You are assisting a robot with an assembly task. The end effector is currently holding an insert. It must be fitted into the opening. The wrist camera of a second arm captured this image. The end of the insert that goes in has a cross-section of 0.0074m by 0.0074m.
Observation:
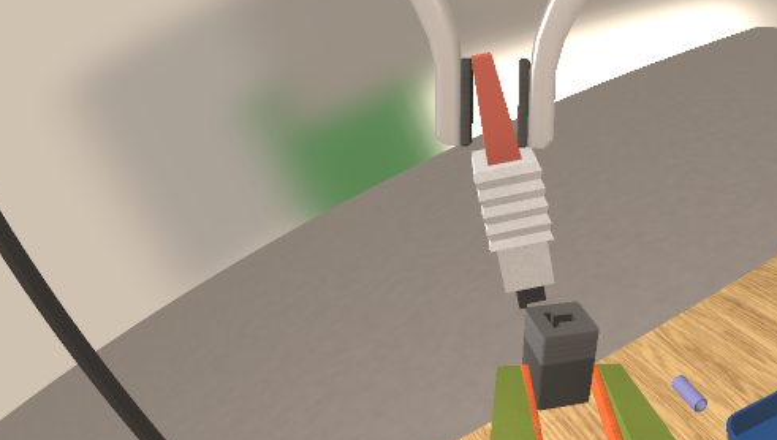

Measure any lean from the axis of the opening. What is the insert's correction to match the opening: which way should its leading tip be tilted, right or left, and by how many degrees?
Left, 12 degrees
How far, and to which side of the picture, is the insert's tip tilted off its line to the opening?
12° to the right
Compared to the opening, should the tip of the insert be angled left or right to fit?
Left.
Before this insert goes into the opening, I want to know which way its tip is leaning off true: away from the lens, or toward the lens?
Away from the lens
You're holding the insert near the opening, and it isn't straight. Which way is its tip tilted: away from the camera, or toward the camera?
away
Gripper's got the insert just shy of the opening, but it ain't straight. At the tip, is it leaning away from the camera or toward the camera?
Away
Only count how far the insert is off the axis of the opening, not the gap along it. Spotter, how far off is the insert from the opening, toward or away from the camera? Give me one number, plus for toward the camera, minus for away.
-3.9 mm
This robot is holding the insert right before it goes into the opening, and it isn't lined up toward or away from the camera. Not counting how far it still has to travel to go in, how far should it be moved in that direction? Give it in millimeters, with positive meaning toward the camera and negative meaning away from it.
+3.9 mm
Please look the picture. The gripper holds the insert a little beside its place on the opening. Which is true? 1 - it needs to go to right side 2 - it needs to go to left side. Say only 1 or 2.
1
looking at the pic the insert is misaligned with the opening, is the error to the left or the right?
to the left
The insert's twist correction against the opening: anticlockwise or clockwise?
The twist correction is anticlockwise.
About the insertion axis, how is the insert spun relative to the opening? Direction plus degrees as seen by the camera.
CW 12°
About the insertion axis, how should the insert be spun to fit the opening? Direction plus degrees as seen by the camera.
CCW 12°
